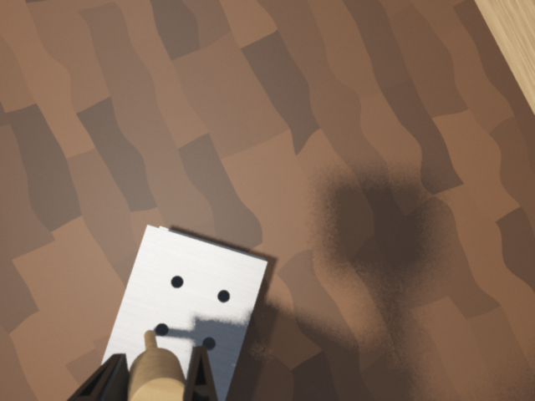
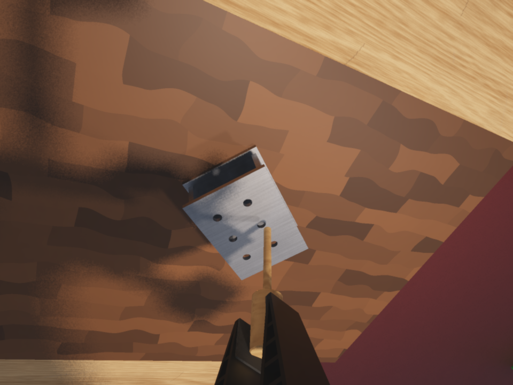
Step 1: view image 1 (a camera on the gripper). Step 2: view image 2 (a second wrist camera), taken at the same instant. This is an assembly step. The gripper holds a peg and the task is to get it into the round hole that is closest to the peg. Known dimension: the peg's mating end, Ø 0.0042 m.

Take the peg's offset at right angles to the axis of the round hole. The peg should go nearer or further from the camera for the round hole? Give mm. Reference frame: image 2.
Further, 2 mm.
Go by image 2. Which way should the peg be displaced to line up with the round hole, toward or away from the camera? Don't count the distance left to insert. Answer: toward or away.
away
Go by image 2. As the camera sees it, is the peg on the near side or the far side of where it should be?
the near side
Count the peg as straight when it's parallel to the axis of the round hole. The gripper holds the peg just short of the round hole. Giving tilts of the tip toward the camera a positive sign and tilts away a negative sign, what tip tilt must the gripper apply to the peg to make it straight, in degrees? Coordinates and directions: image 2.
-5°
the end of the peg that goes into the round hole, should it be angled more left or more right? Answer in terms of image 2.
left
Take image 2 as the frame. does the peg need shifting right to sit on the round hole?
no
